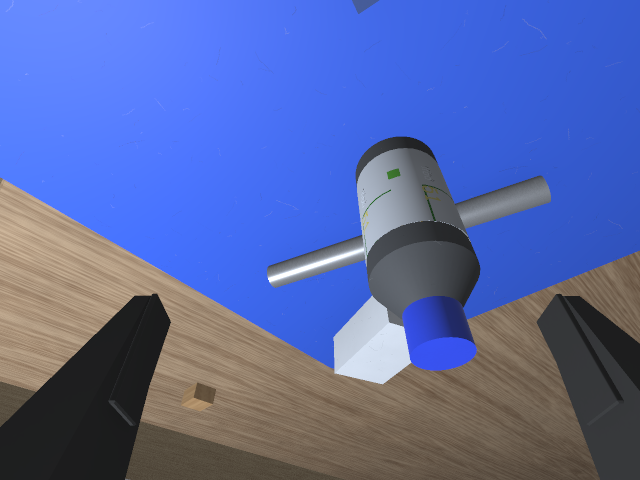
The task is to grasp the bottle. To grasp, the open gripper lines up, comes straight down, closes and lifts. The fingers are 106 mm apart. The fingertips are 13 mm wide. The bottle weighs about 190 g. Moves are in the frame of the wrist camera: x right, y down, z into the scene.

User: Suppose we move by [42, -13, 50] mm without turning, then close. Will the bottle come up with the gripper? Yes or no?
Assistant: No
